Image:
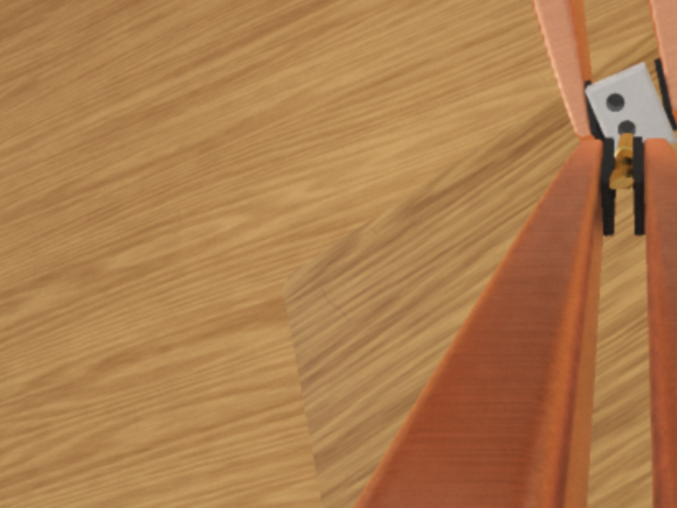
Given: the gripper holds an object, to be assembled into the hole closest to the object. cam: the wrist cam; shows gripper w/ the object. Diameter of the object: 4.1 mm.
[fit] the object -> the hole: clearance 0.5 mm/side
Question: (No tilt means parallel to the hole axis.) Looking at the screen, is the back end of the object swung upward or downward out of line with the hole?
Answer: upward
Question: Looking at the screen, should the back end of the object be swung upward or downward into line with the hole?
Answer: downward
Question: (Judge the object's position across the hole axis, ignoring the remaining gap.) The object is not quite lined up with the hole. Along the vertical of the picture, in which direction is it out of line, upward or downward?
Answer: Upward
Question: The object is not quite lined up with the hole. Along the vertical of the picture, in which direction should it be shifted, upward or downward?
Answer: Downward
